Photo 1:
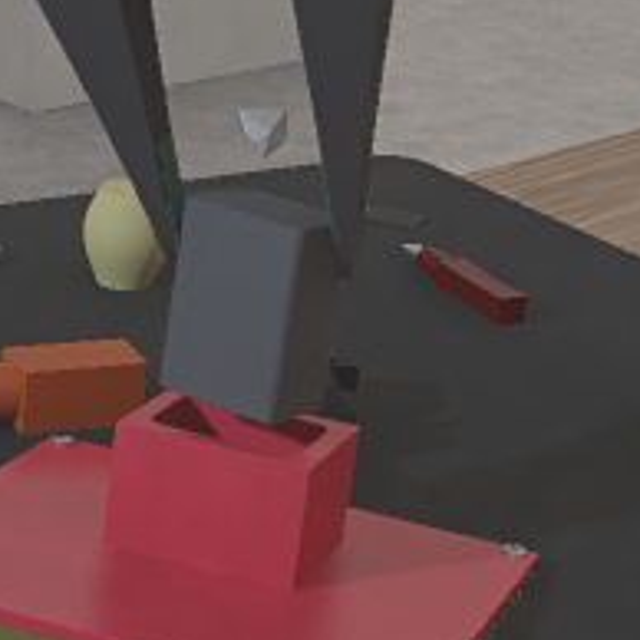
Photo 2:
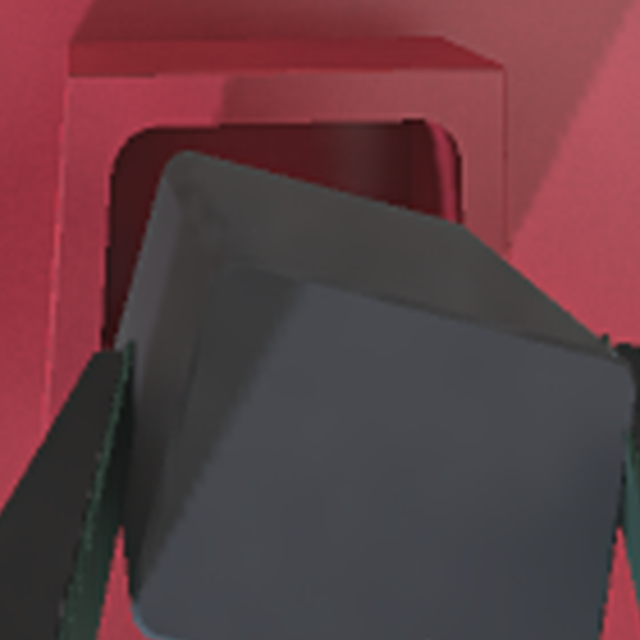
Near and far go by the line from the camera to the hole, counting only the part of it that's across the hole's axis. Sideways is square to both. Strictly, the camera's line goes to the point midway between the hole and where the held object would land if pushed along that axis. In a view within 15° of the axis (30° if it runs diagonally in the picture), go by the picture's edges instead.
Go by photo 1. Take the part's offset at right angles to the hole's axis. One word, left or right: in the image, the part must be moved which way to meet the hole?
right
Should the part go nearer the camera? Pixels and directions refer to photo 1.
No
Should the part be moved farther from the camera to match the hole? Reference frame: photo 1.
Yes
